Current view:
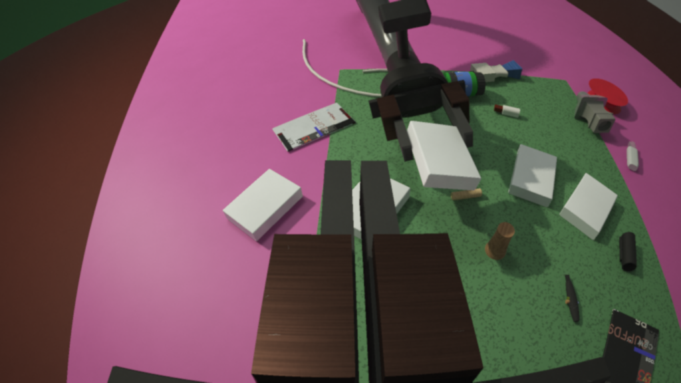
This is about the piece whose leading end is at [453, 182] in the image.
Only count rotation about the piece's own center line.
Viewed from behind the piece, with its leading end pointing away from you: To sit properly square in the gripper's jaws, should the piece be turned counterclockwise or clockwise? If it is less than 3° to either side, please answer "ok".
clockwise
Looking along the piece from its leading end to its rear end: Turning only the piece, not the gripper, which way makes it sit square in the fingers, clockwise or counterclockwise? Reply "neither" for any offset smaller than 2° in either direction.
counterclockwise
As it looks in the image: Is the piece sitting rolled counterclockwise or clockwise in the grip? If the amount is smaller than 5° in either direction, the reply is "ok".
clockwise
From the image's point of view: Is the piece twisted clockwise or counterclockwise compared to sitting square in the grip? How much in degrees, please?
clockwise, 23°
